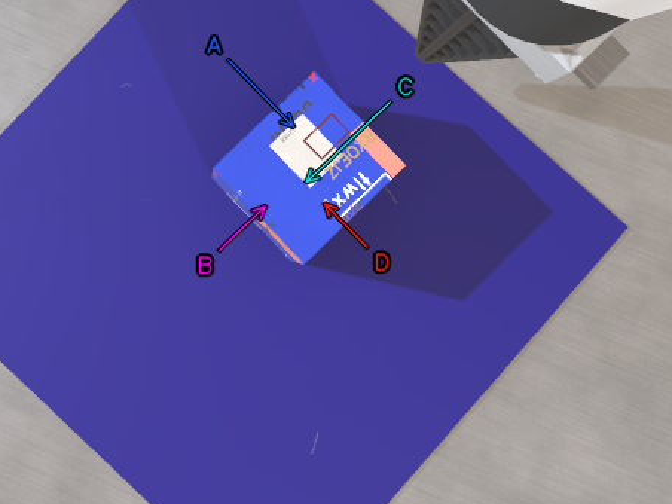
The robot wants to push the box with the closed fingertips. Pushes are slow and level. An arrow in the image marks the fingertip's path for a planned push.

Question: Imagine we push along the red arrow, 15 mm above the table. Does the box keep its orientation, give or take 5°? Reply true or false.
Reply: true
